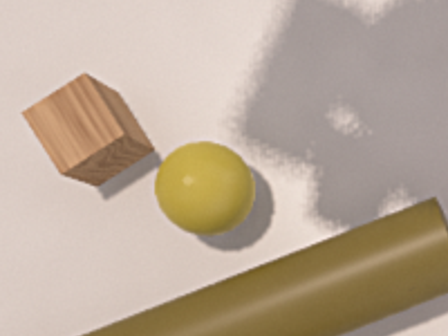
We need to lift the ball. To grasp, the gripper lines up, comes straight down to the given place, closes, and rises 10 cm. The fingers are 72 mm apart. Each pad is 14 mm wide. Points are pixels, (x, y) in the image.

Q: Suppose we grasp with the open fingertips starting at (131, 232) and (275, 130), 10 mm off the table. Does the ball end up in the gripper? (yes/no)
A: yes
